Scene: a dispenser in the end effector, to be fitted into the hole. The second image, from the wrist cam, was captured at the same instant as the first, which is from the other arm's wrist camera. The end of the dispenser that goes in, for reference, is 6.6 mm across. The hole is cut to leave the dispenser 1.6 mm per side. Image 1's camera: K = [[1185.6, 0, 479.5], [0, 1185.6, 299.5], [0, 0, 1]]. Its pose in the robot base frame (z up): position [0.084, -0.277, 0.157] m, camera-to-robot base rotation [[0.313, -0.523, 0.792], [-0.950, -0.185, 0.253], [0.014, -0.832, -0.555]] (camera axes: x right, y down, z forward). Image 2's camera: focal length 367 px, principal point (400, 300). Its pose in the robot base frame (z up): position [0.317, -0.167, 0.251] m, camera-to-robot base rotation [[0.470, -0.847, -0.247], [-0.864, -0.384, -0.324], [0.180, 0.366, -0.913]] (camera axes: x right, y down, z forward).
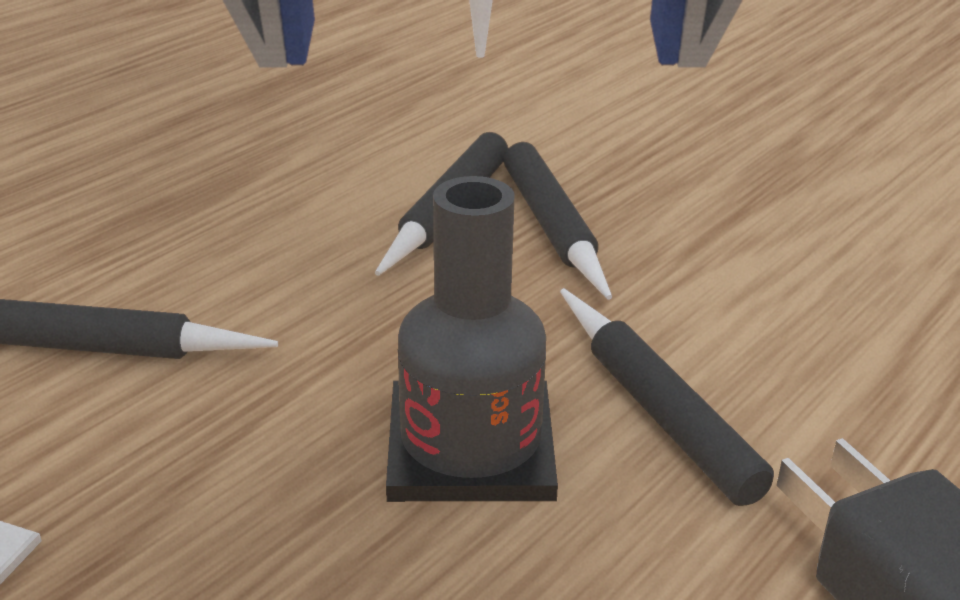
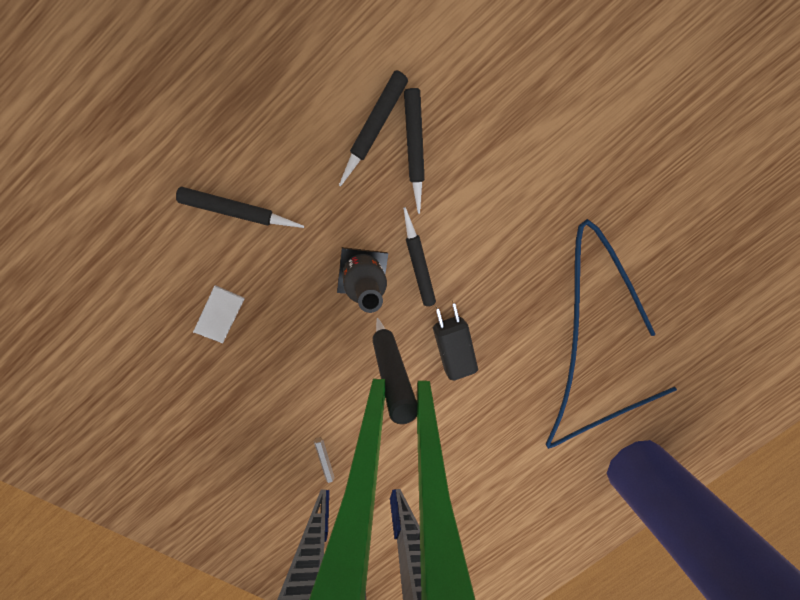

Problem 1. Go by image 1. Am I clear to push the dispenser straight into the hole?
Yes. It's lined up and straight, so slide it straight in.
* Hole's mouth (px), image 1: (473, 195)
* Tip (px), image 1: (480, 55)
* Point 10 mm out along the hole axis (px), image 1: (474, 143)
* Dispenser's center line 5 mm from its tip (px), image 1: (480, 26)
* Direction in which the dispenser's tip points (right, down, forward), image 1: [-0.01, 0.83, 0.56]
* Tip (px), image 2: (377, 319)
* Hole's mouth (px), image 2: (370, 301)
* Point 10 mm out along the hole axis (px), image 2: (372, 308)
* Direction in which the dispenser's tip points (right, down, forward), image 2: [-0.17, -0.37, 0.91]
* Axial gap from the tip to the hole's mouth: 25.4 mm
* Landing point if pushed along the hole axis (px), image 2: (372, 300)
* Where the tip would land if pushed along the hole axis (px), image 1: (478, 193)
